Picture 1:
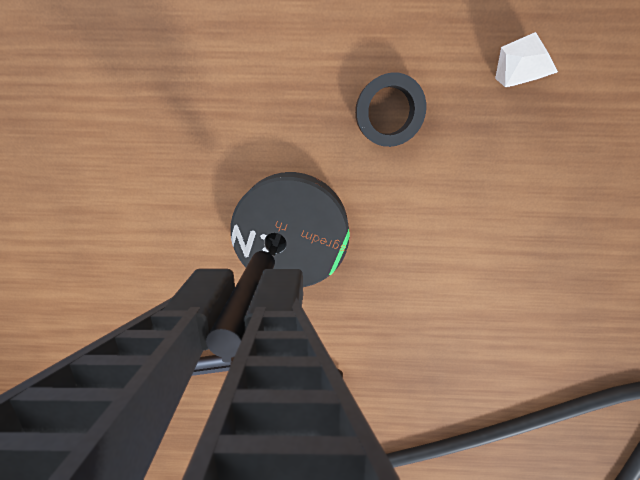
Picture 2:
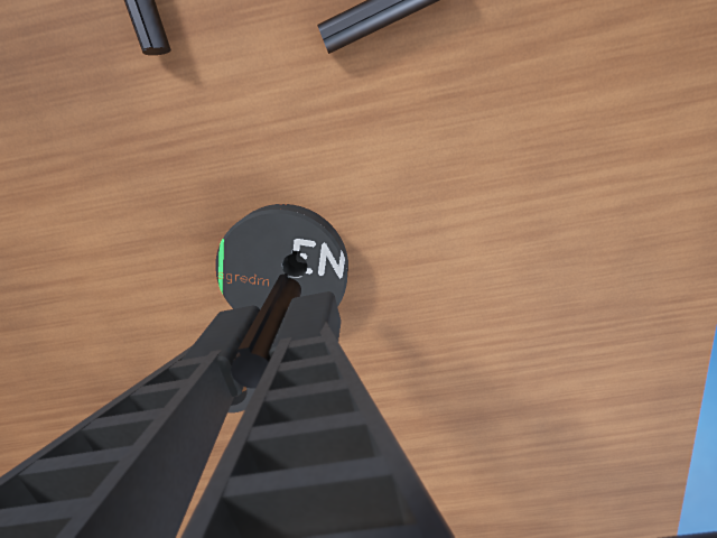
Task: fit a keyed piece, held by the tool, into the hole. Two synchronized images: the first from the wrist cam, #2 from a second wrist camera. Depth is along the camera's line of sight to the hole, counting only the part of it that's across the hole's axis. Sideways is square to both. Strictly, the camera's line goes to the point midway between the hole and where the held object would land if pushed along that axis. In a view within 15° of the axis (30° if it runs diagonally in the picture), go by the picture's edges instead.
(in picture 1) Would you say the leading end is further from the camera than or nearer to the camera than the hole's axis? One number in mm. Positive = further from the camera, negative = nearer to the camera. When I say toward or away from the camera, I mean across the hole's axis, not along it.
-0.5

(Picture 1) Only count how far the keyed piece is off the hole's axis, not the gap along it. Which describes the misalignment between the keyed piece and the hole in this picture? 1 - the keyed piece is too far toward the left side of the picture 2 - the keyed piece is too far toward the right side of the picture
1

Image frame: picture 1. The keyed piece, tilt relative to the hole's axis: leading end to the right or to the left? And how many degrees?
Right, 0.7°

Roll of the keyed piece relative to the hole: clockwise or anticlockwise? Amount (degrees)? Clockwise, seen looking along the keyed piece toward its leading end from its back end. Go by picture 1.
Anticlockwise, 21.0°

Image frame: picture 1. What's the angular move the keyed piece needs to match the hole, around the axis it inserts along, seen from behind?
21.0 degrees clockwise
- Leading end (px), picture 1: (263, 261)
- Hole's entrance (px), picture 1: (275, 243)
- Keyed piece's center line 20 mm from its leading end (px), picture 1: (247, 295)
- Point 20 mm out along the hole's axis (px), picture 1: (265, 267)
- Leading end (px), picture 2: (288, 290)
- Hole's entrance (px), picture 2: (294, 266)
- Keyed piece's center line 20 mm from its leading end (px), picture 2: (273, 323)
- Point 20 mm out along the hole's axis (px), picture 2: (282, 290)
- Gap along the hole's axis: 17.8 mm
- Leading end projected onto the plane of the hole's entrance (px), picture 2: (298, 268)
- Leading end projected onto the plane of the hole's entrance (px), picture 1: (272, 240)

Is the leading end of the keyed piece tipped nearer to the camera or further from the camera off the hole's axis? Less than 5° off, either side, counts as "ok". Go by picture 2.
ok

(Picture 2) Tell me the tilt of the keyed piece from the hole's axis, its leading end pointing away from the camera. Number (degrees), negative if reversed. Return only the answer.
1.5
